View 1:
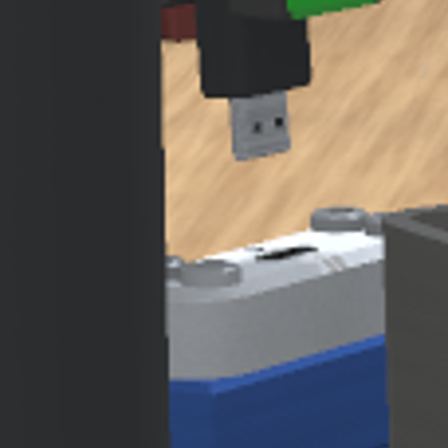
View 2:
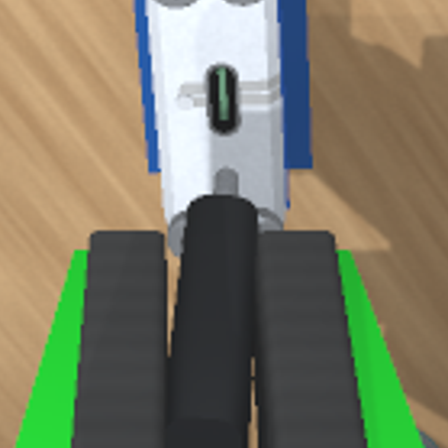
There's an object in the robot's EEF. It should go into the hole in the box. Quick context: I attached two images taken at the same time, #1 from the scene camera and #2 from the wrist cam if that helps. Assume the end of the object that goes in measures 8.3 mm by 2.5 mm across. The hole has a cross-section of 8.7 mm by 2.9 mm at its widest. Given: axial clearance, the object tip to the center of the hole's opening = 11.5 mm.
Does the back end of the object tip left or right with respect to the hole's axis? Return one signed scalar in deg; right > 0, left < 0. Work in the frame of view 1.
-2
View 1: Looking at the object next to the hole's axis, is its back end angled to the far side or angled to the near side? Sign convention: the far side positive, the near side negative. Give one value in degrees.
+2
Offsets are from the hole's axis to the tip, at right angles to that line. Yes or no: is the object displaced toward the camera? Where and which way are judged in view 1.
Yes
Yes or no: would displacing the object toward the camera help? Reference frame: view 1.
No
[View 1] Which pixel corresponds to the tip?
[262, 155]
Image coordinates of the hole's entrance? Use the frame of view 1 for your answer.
[286, 253]
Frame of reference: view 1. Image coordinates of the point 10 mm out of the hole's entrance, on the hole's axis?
[283, 163]
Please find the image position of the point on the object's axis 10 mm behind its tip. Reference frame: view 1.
[255, 63]
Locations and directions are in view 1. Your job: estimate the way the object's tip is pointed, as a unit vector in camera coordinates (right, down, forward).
[0.08, 0.99, 0.06]
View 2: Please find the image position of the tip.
[226, 198]
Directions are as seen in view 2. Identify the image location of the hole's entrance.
[222, 100]
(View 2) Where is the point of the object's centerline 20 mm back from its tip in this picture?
[214, 344]
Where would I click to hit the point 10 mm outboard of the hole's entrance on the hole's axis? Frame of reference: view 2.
[222, 157]
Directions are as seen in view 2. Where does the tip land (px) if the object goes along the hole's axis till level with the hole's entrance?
[227, 130]
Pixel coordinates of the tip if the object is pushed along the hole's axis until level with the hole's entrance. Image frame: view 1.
[265, 260]
